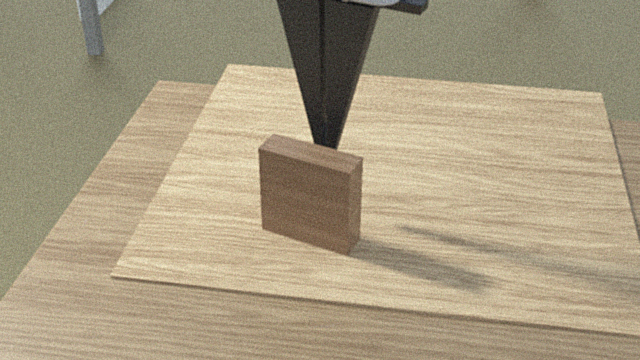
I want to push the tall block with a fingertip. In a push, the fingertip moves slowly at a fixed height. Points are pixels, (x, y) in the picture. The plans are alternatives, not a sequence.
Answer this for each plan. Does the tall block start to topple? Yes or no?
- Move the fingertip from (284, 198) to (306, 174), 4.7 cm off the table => Yes
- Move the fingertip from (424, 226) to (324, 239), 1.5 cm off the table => No
